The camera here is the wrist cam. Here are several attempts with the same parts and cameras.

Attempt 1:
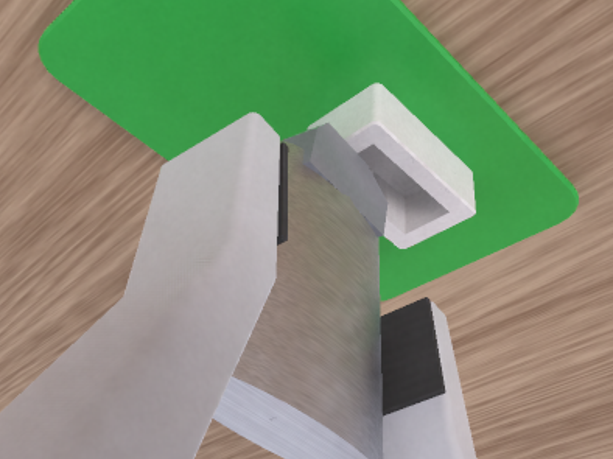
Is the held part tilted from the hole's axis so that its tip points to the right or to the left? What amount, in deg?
right, 5 degrees
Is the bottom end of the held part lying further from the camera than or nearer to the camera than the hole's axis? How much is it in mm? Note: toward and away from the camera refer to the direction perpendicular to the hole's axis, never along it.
nearer, 11.1 mm
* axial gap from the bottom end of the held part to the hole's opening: 0.9 mm

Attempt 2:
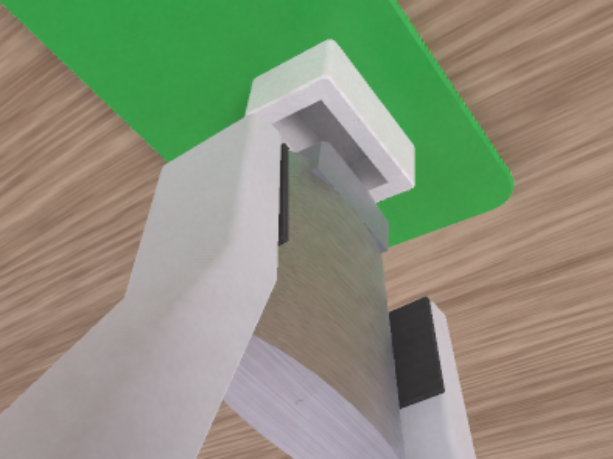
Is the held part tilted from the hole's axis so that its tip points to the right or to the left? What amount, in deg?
right, 1 degree
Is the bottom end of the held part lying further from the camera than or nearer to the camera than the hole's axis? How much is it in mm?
further, 2.4 mm
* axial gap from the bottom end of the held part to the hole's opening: 2.1 mm

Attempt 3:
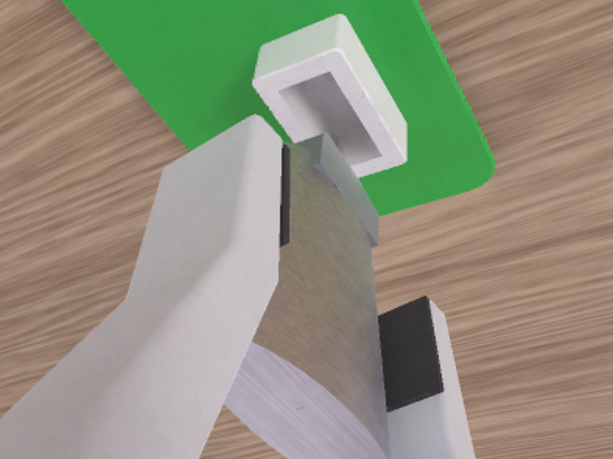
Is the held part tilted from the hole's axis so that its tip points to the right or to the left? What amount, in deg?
0 degrees
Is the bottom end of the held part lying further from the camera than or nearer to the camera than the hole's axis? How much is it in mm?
nearer, 0.2 mm
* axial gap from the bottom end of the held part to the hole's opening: 10.1 mm

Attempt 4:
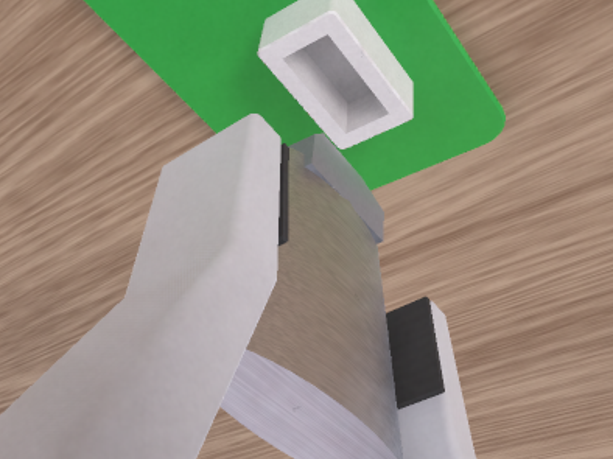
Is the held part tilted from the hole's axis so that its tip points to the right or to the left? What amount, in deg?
0 degrees
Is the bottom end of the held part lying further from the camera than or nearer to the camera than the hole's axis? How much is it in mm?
0.0 mm
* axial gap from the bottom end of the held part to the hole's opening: 21.2 mm

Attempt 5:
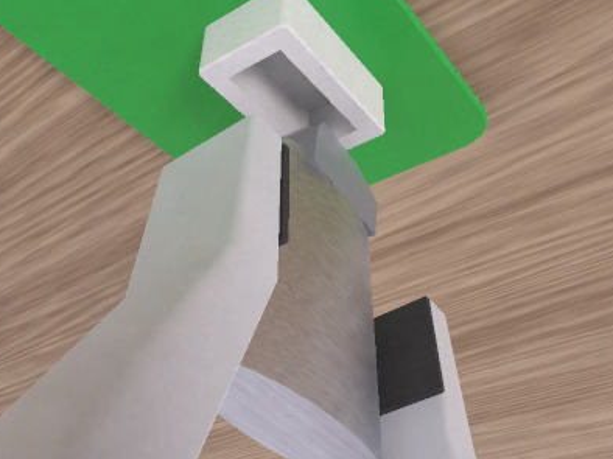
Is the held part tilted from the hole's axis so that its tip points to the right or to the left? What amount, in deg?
right, 5 degrees
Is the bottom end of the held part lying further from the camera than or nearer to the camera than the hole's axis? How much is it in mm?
further, 8.0 mm
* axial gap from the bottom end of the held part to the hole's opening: 2.6 mm

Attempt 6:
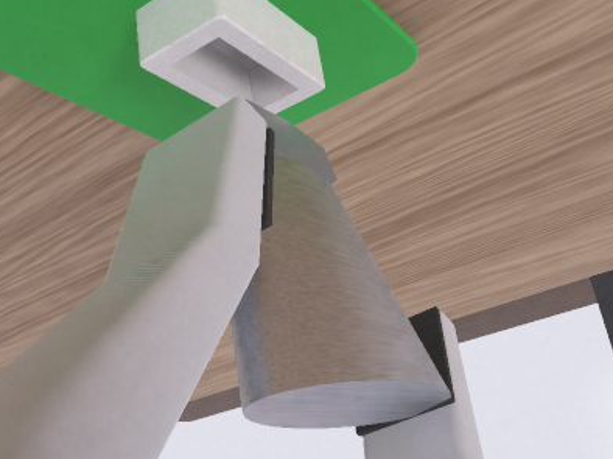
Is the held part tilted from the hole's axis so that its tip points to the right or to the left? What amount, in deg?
left, 10 degrees
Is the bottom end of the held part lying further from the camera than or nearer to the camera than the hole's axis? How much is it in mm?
nearer, 1.0 mm
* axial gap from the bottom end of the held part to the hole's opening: 9.0 mm
